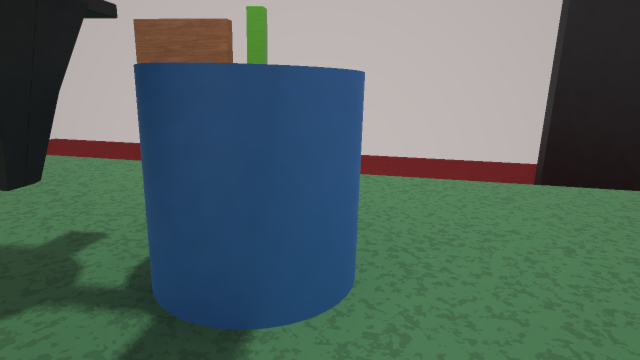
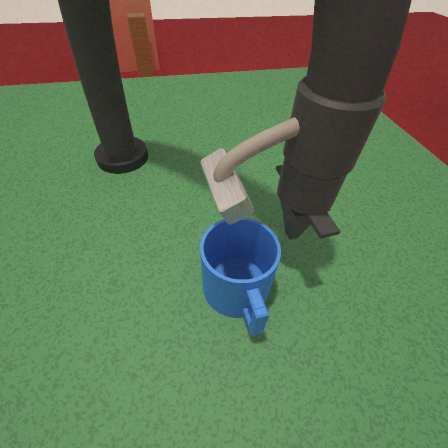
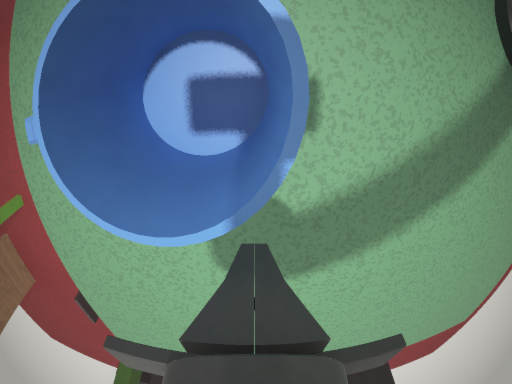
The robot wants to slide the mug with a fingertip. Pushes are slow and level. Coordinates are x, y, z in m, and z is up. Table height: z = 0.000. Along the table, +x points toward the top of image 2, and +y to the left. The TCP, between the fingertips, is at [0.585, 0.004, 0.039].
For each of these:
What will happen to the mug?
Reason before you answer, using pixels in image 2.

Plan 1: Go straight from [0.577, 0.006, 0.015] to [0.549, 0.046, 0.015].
Center of mass: [239, 275]
Path: [286, 251] to [257, 270]
Looking along the push, its line passes 0.001 m right of the center of mass.
That leaves almost no lever to turn it.
Answer: It slides along with almost no turn.
